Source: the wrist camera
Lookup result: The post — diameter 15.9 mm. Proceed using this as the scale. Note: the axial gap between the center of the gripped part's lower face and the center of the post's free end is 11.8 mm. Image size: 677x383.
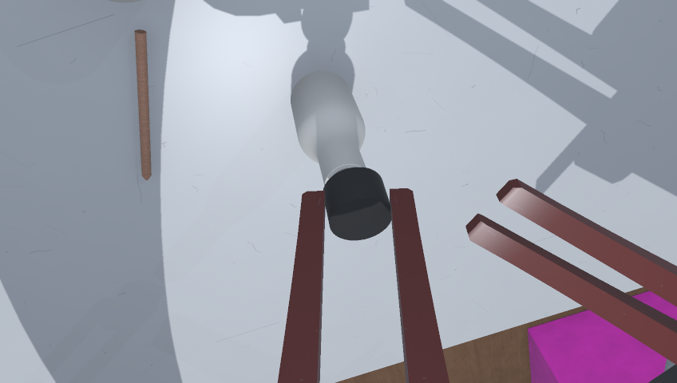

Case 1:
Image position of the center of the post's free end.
[347, 183]

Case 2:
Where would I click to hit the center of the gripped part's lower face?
[353, 188]

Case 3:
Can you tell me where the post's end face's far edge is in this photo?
[353, 200]

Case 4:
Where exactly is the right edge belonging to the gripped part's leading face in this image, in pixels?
[382, 180]

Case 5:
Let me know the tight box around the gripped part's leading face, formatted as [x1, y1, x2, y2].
[322, 166, 382, 209]

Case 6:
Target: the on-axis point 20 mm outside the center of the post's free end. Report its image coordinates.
[358, 219]

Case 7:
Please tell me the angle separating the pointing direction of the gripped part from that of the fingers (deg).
11 degrees

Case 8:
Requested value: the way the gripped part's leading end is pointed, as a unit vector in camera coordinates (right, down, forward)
[-0.17, -0.71, 0.68]

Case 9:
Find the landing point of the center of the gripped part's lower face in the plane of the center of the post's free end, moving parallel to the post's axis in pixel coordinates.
[346, 168]

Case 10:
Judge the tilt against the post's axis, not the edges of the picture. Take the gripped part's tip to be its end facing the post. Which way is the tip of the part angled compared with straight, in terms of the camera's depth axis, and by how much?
Toward the camera, 11°

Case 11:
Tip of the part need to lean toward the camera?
No

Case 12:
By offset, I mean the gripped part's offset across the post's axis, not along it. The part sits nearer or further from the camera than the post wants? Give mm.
Nearer, 6 mm.

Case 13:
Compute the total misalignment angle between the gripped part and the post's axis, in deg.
11 degrees
